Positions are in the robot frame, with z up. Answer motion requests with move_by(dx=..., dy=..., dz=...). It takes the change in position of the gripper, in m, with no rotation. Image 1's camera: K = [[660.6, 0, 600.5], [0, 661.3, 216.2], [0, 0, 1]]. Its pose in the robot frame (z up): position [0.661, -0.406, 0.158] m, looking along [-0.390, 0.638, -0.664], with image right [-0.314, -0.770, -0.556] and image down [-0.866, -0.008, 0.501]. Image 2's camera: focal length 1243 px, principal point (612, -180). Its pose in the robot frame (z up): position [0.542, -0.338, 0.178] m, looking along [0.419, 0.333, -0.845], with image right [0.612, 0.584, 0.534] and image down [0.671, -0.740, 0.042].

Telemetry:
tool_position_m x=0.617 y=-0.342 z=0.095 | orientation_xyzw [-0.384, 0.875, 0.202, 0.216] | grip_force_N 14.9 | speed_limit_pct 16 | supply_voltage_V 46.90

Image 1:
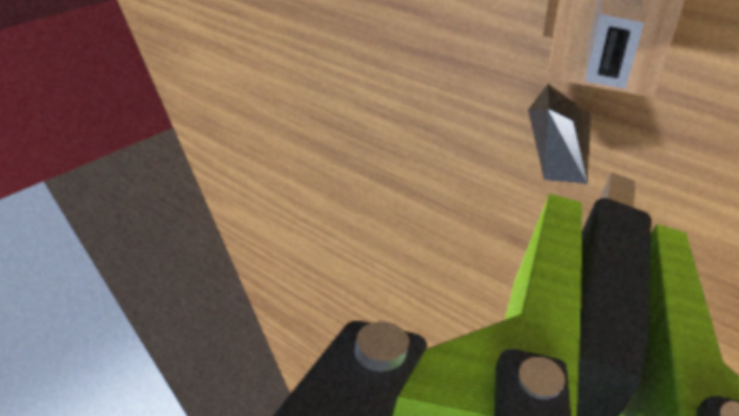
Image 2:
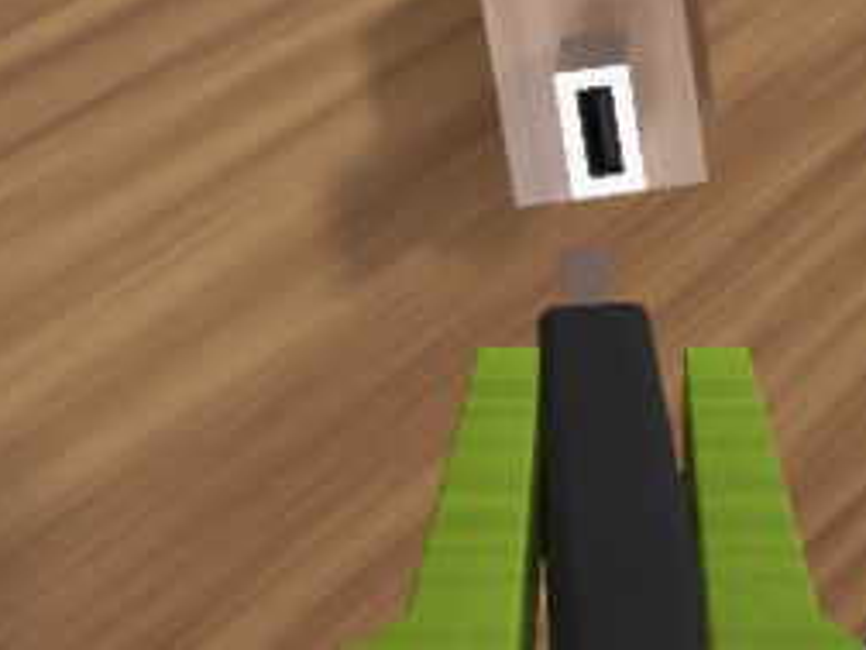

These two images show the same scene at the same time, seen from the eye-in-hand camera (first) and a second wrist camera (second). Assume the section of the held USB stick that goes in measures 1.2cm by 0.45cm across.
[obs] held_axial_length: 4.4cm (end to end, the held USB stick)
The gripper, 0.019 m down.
move_by(dx=0.000, dy=0.000, dz=-0.019)
